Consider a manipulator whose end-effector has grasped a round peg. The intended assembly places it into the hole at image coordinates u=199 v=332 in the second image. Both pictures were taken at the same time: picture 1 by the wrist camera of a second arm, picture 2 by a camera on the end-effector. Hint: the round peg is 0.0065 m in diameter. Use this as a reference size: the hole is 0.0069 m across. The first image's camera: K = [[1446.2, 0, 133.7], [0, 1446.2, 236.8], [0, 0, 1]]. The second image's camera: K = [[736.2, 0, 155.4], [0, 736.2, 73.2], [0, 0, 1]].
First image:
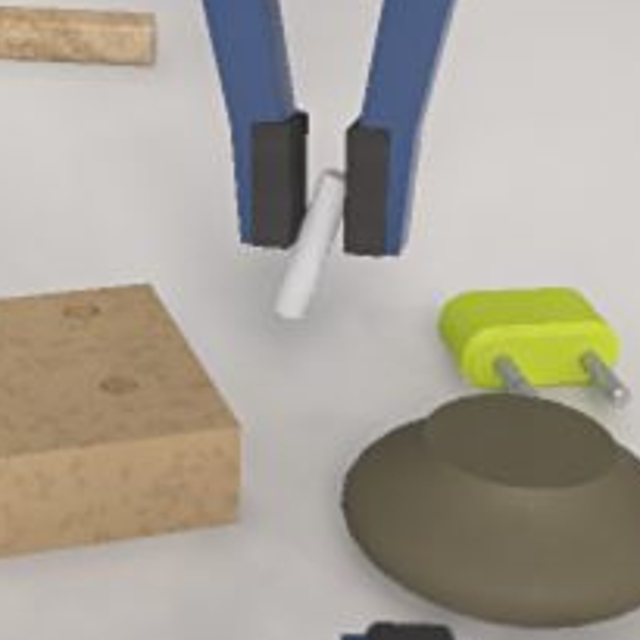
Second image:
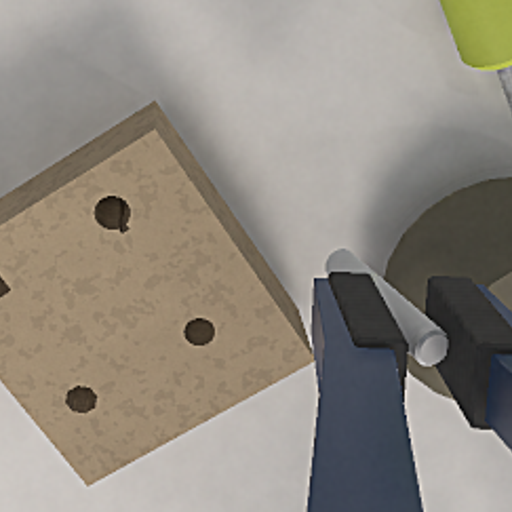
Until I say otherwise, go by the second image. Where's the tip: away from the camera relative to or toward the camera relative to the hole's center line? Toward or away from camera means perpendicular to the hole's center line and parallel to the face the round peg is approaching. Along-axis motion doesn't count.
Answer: toward
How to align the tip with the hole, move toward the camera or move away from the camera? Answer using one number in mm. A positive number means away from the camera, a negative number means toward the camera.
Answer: 15
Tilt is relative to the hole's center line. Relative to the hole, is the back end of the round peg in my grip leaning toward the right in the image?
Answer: Yes
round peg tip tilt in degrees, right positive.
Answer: -16
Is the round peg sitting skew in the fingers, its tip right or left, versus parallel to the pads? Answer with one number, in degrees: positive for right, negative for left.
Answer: -19
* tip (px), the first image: (287, 311)
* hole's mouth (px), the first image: (118, 385)
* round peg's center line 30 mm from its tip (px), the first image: (338, 177)
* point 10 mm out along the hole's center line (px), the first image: (118, 338)
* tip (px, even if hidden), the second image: (338, 262)
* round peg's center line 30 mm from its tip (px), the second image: (433, 348)
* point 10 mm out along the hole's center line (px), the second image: (202, 360)
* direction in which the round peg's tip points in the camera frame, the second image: [-0.28, -0.23, 0.93]
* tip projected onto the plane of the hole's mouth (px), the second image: (327, 239)
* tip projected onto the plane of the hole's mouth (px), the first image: (285, 356)
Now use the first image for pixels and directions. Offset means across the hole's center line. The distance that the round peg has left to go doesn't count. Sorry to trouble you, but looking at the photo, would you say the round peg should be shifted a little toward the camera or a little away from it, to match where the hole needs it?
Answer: toward
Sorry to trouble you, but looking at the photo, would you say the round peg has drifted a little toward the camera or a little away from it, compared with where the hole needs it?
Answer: away
